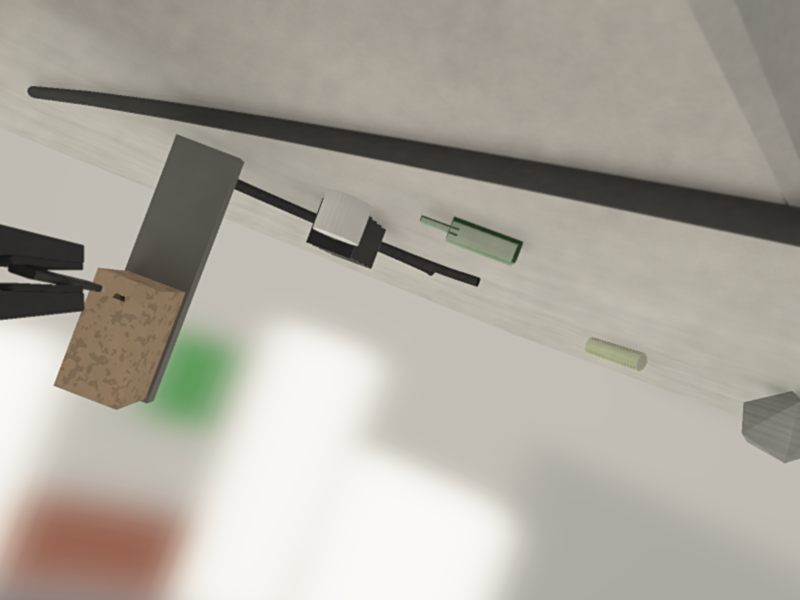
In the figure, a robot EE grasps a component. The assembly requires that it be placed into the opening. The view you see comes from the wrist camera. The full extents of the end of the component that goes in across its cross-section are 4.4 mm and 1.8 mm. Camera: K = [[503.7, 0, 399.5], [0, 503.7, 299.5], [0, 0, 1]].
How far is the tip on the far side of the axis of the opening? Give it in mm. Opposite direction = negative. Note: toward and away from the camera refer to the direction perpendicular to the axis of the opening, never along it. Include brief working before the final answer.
Tip at [98, 287], opening at [119, 297]
Gap along the axis ≈ 15.3 mm
Pushed straight in, it lands at [123, 288]
Its miss has a component of 4.1 px nearer to the camera
Scale that way ≈ 2.74 px/mm
Offset = 4.1 / 2.74 = 1.5 mm
So: -1.5
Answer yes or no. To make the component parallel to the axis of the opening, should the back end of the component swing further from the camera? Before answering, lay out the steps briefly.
Tip at [98, 287]
30 mm back along its center line: [58, 279]
If it were straight, that would be at [33, 284]
The difference has a component of 23.3 px nearer to the camera
At about 3.62 px/mm, that's 23.3 / 3.62 = 6.4 mm
Its back end leans asin(6.4 / 30) = 12° that way, so its tip points further from the camera
So: Yes
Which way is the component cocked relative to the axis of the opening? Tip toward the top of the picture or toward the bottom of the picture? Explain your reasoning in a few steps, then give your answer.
Tip at [98, 287]
30 mm back along its center line: [58, 279]
If it were straight, that would be at [33, 284]
The difference has a component of 6.5 px toward the top of the picture
At about 3.62 px/mm, that's 6.5 / 3.62 = 1.8 mm
Its back end leans asin(1.8 / 30) = 3° that way, so its tip points toward the bottom of the picture
So: Down
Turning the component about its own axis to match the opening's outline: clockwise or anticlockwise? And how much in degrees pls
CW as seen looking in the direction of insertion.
1 deg clockwise
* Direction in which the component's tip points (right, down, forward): [-0.22, 0.05, 0.97]
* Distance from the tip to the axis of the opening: 3.5 mm
